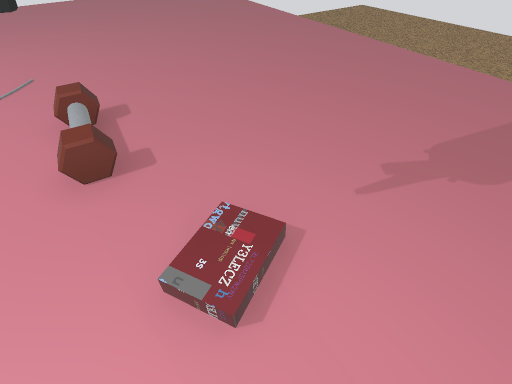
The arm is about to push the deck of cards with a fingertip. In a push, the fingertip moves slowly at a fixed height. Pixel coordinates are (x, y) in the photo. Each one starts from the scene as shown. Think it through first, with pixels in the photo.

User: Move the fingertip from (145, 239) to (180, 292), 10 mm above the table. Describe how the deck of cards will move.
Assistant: Center of mass: (227, 255)
Looking along the push, its line passes 44 mm right of the center of mass.
Pushing on the right turns it counterclockwise.
Answer: It slides, and turns counterclockwise by about 20° (seen from above).

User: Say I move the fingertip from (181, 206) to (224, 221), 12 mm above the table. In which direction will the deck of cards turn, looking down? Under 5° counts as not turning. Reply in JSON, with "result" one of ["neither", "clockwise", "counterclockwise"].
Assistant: Center of mass: (227, 255)
Looking along the push, its line passes 27 mm left of the center of mass.
Pushing on the left turns it clockwise.
Answer: {"result": "clockwise"}

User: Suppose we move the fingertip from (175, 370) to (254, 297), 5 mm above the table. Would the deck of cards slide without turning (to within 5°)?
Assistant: Center of mass: (227, 255)
Looking along the push, its line passes 39 mm right of the center of mass.
Pushing on the right turns it counterclockwise.
Answer: No.
